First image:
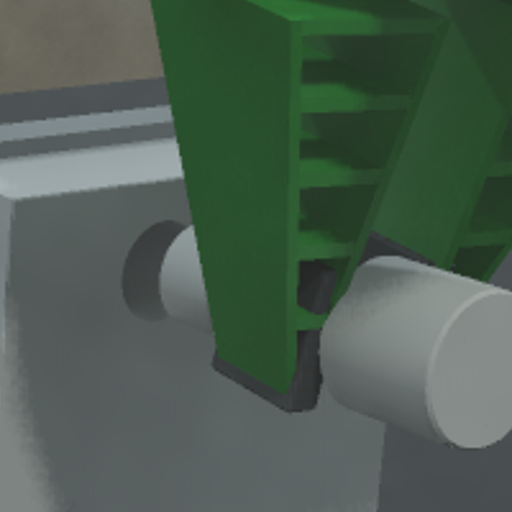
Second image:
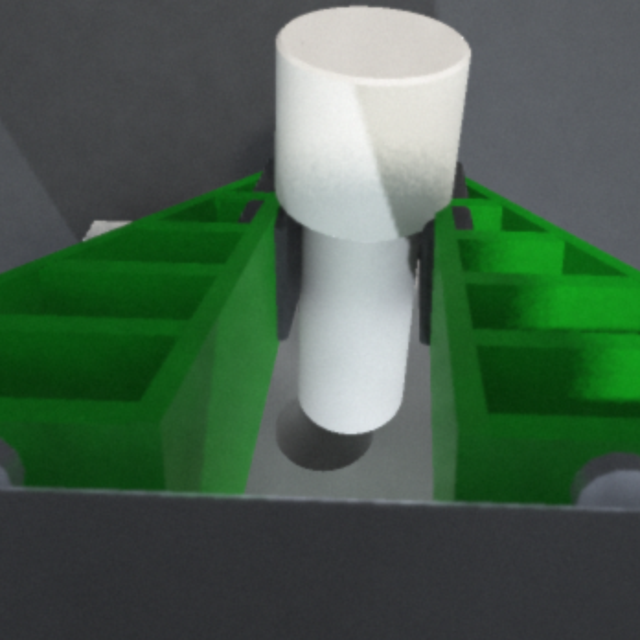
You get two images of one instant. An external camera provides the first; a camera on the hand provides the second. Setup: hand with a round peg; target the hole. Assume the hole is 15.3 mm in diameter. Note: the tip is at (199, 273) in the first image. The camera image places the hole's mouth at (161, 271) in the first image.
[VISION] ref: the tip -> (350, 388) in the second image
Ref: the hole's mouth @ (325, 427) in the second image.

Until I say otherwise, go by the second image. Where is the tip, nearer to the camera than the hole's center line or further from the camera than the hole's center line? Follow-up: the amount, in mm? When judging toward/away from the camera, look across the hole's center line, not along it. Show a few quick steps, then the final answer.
The second image: tip at (350, 388), hole at (325, 427)
The first image: tip at (199, 273), hole at (161, 271)
Let g be the gap along the axis, d the offset away from the second image's camera, and s the offset to the right in the second image
s ≈ 3.5 mm
In the second image it looks 5.0 mm out along the axis: 0.65 g + 0.76 d - 0.02 s = 5.0
In the first image it looks -1.6 mm across the axis (down is positive): 0.93 d + 0.36 s = -1.6
Solving: g = 11.4 mm, d = -3.1 mm
So: 3.1 mm nearer
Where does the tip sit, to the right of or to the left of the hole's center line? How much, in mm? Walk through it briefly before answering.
Tip at (350, 388), hole at (325, 427)
Gap along the axis ≈ 11.5 mm
Pushed straight in, it lands at (347, 444)
Its miss has a component of 23.2 px to the right
Scale that way ≈ 6.61 px/mm
Offset = 23.2 / 6.61 = 3.5 mm
So: 3.5 mm right
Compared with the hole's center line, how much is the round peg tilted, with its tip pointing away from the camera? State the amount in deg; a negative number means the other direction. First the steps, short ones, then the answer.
If it were straight, the round peg would be seen about 43° from end-on
It's seen about 41° from end-on
Its back end leans 43 - 41 = 2° nearer to the camera, so its tip points further from the camera
So: 2
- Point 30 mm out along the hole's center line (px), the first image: (307, 327)
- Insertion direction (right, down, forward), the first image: [-0.57, -0.19, 0.80]
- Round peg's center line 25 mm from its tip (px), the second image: (360, 249)
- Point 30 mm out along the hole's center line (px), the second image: (330, 269)
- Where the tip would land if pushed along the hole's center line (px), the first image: (145, 252)
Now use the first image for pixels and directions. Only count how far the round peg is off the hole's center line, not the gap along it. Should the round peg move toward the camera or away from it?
away
